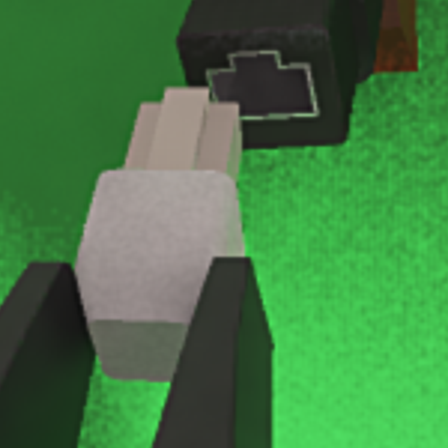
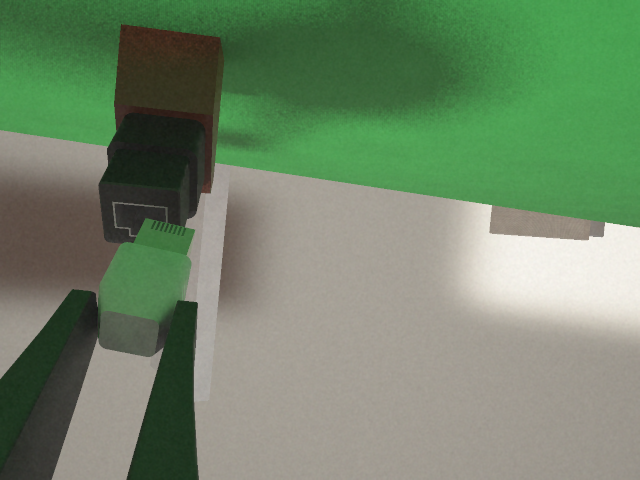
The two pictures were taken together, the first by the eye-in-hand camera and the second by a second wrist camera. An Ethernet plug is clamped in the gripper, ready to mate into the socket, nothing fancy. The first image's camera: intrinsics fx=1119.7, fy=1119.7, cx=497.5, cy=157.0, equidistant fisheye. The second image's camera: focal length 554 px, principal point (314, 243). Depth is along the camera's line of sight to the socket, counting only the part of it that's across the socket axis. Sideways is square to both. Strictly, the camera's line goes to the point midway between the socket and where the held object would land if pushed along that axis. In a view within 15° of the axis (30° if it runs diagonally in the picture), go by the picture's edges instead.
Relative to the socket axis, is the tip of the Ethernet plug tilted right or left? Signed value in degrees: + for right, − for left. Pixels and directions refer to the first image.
-4.0
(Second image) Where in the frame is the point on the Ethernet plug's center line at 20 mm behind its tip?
(147, 287)
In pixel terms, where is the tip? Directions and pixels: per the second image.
(169, 234)
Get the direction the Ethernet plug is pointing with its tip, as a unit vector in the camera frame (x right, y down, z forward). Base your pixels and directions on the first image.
[-0.05, -0.69, 0.73]
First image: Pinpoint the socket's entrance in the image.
(262, 92)
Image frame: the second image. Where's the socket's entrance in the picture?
(140, 217)
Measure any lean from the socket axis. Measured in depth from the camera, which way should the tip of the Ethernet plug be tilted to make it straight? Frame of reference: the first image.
Away from the camera
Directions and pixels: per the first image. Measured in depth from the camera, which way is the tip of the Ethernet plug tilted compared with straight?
Toward the camera
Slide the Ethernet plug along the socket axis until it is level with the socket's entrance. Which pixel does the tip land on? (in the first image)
(201, 95)
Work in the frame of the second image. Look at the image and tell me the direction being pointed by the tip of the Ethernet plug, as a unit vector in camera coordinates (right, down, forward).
[0.01, -0.56, 0.83]
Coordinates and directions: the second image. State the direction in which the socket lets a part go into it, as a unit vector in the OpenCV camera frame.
[-0.03, -0.62, 0.78]
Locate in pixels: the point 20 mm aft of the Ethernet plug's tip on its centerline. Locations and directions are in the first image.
(166, 247)
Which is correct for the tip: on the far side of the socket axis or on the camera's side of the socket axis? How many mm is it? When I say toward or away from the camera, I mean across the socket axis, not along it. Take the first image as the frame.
3.1 mm to the far side
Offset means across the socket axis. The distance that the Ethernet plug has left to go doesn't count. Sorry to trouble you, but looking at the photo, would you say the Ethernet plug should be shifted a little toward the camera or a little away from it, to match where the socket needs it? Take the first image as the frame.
toward
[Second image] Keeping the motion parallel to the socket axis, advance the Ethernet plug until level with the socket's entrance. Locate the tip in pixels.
(172, 221)
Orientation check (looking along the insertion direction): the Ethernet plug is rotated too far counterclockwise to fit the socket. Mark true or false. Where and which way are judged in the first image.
False
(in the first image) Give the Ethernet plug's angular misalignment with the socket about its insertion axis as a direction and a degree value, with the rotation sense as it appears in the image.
clockwise 7.5 deg
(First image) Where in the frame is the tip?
(192, 122)
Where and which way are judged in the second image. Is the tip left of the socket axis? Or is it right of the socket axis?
right
